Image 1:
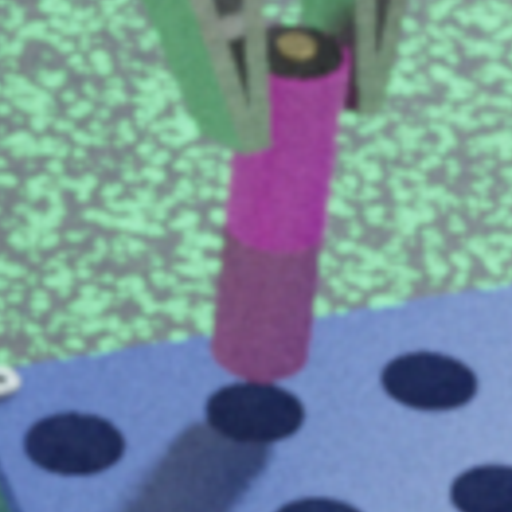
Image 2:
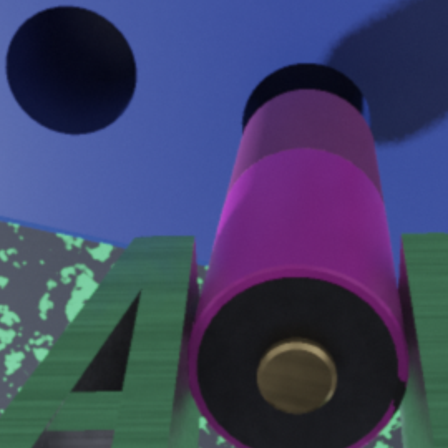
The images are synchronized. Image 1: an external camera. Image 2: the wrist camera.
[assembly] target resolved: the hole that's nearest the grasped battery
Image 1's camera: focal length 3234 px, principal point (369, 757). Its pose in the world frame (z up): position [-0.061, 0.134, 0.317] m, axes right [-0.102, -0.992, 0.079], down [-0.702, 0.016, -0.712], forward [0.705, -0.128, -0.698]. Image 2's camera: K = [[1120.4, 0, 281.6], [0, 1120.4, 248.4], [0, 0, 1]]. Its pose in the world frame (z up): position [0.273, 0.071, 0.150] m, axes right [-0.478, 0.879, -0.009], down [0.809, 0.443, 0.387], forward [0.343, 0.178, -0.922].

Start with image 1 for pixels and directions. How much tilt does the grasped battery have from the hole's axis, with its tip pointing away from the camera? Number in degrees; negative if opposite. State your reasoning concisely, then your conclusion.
If it were straight, the grasped battery would be seen about 53° from end-on
It's seen about 52° from end-on
Its rear end leans 53 - 52 = 1° nearer to the camera, so its tip points further from the camera
Answer: 1
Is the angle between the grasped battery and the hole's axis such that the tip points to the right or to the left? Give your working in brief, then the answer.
Tip at (259, 352)
50 mm back along its center line: (295, 51)
If it were straight, that would be at (280, 47)
The difference has a component of 16.1 px to the right
At about 7.65 px/mm, that's 16.1 / 7.65 = 2.1 mm
Its rear end leans asin(2.1 / 50) = 2° that way, so its tip points to the left
Answer: Left
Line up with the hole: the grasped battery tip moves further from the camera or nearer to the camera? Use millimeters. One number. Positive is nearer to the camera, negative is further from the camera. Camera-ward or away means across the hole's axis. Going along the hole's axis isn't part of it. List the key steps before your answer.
Image 1: tip at (259, 352), hole at (255, 412)
Image 2: tip at (307, 155), hole at (306, 126)
Let g be the gap along the axis, d the offset away from image 1's camera, and s the offset to the right in image 1
s ≈ 0.0 mm
In image 1 it looks 8.4 mm out along the axis: 0.78 g + 0.62 d = 8.4
In image 2 it looks 0.0 mm across the axis (right is positive): -0.62 d - 0.79 s = 0.0
Solving: g = 10.8 mm, d = 0.0 mm
Answer: 0.0
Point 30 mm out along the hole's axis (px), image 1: (266, 240)
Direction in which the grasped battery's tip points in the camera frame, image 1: [-0.12, 0.70, 0.71]
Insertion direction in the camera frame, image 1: [-0.08, 0.71, 0.70]
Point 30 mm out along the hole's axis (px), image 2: (310, 222)
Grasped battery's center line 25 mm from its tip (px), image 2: (303, 236)
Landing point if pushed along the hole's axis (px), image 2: (306, 126)
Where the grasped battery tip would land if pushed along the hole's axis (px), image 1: (255, 412)
